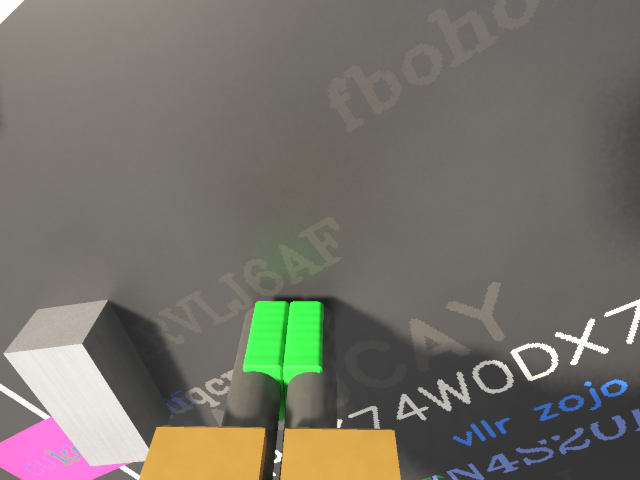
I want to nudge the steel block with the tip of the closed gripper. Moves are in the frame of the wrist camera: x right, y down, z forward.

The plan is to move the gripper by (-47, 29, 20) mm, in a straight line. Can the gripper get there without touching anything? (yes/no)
no

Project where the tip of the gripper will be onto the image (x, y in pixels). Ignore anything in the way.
(148, 405)

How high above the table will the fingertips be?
5 mm

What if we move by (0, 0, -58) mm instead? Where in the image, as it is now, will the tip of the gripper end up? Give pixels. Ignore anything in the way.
(268, 395)
